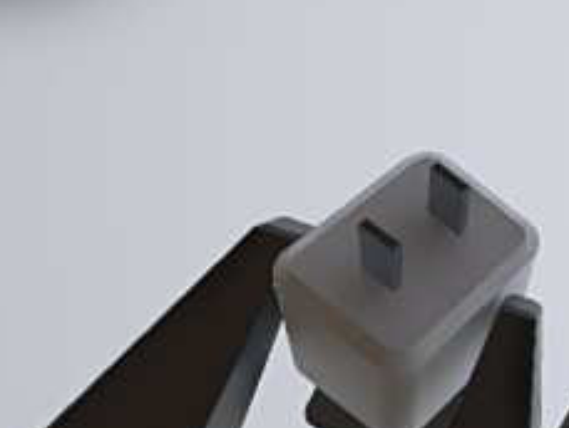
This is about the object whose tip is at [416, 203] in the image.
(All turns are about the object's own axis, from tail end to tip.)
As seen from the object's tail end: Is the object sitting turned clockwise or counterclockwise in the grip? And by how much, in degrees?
21° counterclockwise
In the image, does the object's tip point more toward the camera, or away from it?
toward
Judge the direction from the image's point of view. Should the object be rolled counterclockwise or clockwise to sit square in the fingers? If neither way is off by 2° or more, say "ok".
counterclockwise
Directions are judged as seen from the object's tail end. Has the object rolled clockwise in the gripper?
no
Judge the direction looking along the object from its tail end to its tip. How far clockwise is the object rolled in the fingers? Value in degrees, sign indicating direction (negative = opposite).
-21
